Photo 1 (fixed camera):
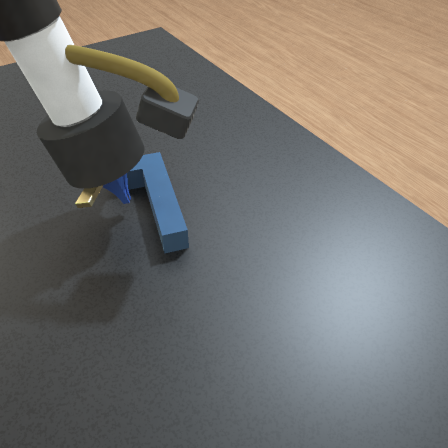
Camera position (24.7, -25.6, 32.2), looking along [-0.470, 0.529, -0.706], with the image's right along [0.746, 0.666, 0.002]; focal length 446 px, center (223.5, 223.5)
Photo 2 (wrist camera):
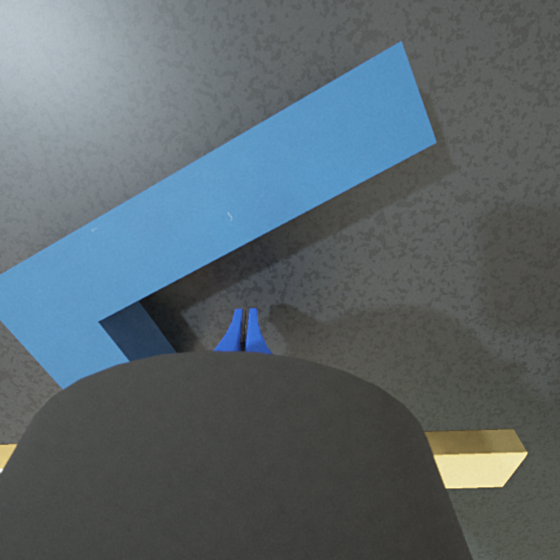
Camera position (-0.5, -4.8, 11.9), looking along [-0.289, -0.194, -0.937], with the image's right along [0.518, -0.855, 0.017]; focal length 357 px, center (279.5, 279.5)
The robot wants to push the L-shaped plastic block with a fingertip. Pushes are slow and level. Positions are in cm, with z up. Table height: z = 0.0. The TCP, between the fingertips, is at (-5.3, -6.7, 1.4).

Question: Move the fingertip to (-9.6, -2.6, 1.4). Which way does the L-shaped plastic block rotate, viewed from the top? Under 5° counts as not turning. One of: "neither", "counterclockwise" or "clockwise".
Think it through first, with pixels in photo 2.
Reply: The push goes from (247, 315) to (77, 360).
In photo 2, it goes mostly left.
The center of mass is at (180, 249).
The push's line passes below the center of mass.
Pushing left, below the center of mass, turns it clockwise.
Answer: clockwise

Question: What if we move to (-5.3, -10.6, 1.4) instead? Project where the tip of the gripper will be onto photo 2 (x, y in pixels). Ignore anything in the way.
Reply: (345, 367)
